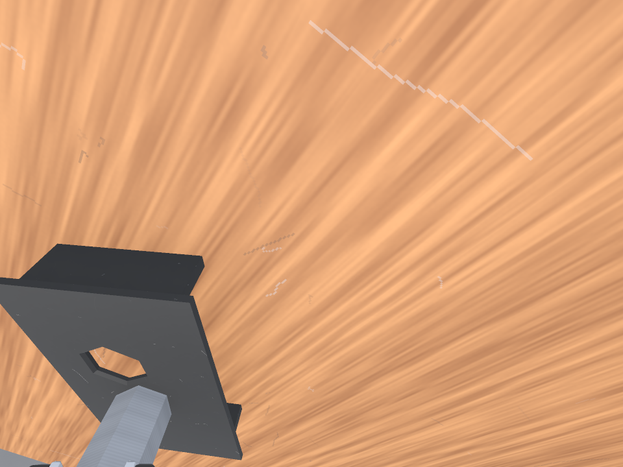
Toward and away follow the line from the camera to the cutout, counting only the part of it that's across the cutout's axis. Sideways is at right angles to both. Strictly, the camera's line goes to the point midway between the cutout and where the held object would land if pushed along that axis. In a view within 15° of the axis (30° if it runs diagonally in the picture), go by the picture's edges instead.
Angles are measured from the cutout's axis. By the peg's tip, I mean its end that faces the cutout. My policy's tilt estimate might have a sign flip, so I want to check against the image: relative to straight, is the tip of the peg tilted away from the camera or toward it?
The tip is tilted away from the camera.
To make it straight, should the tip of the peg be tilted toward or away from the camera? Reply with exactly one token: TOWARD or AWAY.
TOWARD
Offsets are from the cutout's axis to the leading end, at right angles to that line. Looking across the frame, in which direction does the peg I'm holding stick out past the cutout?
To the right.
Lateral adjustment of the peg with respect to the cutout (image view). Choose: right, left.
Left
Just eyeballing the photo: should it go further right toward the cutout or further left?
It should go further left.
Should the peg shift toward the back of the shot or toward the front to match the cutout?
Toward the front
